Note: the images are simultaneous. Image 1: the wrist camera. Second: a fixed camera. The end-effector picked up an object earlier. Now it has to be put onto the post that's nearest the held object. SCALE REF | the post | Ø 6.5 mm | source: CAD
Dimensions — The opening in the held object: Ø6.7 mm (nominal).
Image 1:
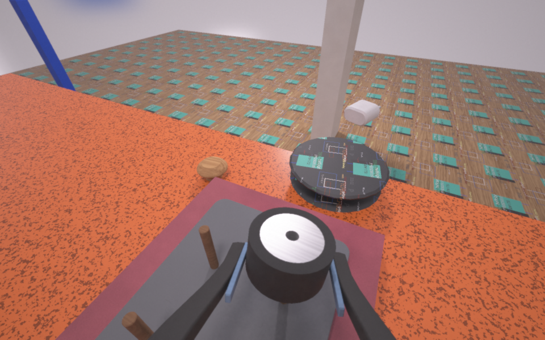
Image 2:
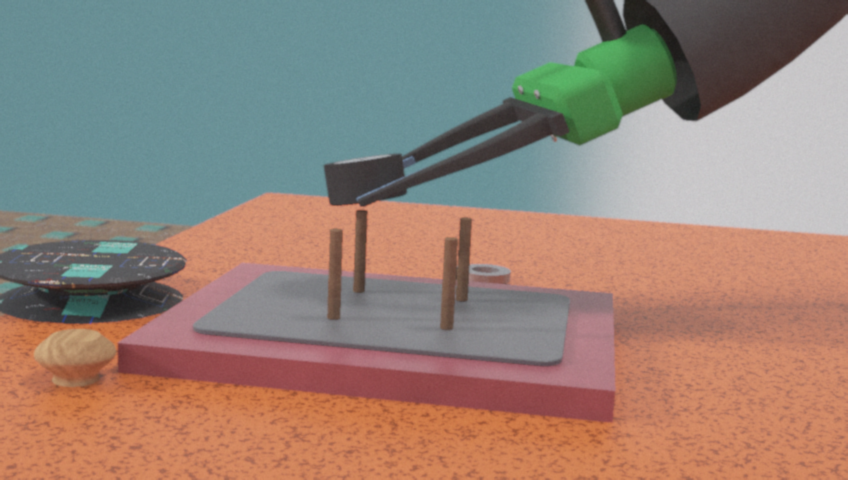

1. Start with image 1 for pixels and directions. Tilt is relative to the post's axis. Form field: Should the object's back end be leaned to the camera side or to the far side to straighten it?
The back end should be leaned 9.9° to the camera side.
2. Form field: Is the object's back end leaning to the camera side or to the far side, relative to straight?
The back end leans 9.9° to the far side.
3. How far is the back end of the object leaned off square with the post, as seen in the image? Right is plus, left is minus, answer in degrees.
6.1°
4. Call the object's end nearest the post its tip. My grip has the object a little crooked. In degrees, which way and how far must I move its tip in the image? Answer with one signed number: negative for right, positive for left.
-6.1°
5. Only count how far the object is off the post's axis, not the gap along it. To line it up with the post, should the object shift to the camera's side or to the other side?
the other side
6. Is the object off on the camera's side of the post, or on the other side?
the camera's side
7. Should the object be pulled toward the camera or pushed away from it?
pushed
